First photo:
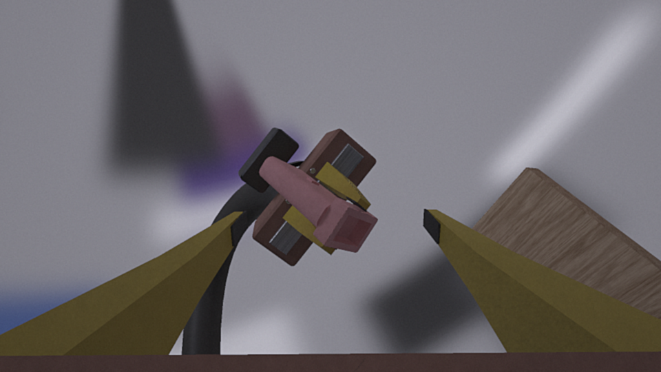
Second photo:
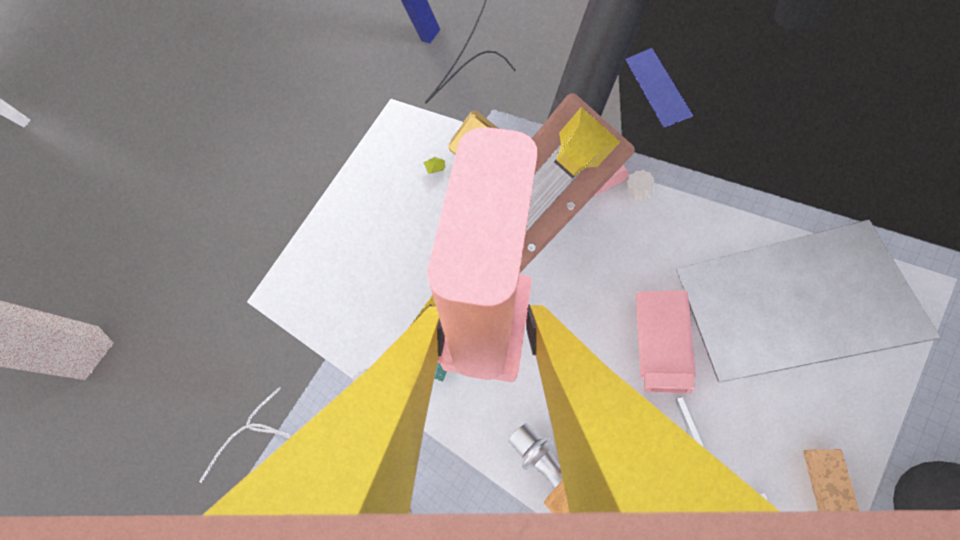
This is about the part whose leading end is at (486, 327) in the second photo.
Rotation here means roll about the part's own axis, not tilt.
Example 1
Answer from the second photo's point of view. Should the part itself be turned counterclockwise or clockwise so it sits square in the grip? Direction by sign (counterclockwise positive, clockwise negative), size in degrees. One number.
10
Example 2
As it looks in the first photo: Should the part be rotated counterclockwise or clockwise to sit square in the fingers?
Clockwise
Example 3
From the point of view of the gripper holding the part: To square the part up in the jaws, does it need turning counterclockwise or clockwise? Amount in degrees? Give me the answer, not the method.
Counterclockwise, 10°
